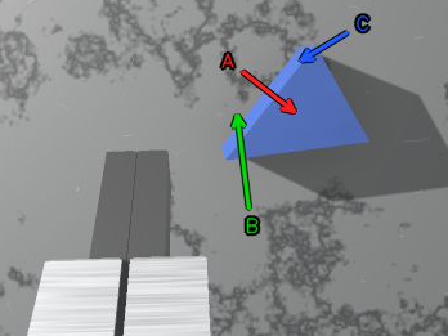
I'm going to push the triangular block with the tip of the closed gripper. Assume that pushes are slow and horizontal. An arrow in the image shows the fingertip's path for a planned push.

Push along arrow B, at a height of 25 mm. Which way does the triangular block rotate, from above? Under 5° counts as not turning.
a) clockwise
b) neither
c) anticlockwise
a
